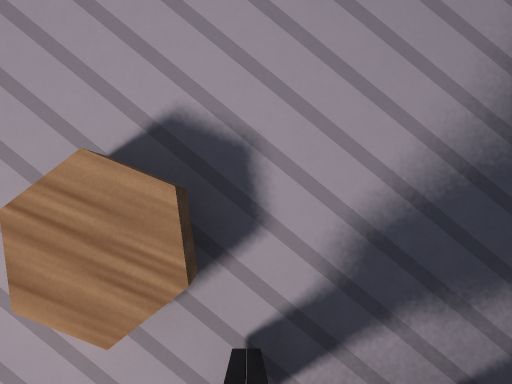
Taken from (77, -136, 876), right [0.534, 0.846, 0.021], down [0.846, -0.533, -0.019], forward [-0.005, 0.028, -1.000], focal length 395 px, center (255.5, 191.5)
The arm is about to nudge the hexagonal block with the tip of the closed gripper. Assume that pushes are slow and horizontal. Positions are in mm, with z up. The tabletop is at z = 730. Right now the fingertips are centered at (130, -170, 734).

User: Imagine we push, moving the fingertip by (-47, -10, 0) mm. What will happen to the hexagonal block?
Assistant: It slides along with almost no turn.

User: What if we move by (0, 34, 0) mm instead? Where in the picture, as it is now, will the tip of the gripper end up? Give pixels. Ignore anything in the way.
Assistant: (325, 324)
